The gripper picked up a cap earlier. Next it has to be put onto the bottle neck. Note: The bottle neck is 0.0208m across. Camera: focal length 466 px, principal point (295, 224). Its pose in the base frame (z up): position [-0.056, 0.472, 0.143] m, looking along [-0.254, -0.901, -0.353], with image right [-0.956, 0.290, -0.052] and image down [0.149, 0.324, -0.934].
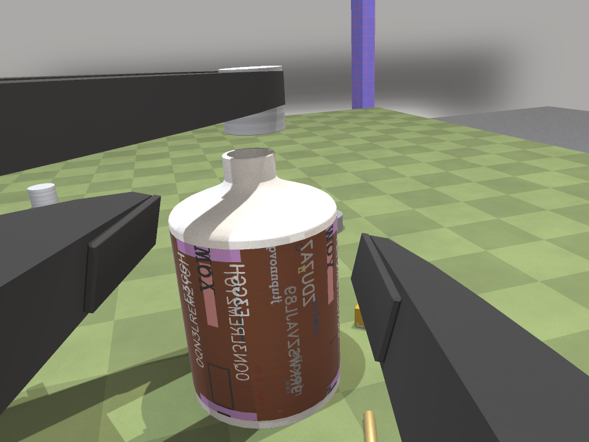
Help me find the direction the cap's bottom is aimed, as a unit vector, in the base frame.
[0.00, 0.00, -1.00]
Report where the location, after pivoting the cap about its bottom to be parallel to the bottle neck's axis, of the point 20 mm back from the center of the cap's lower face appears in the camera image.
(251, 80)
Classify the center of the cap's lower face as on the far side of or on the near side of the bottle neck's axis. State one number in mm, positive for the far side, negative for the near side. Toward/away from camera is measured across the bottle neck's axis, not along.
14
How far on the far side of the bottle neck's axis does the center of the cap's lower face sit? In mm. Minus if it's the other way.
14
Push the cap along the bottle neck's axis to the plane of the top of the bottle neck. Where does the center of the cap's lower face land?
(256, 145)
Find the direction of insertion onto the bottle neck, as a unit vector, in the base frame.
[0.00, 0.00, -1.00]
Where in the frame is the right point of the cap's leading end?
(285, 128)
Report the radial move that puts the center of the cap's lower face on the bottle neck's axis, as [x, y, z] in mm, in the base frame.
[6.2, 13.5, 0.0]
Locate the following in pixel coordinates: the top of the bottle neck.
(248, 152)
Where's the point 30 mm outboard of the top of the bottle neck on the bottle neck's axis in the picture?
(241, 73)
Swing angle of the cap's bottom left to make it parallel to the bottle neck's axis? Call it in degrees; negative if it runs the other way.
0
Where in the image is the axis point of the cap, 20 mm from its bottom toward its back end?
(251, 80)
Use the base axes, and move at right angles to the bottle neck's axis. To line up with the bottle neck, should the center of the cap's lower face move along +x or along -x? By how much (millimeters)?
+x, 6 mm
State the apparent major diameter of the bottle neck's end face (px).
51 px
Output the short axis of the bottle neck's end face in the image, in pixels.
10 px
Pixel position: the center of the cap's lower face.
(255, 130)
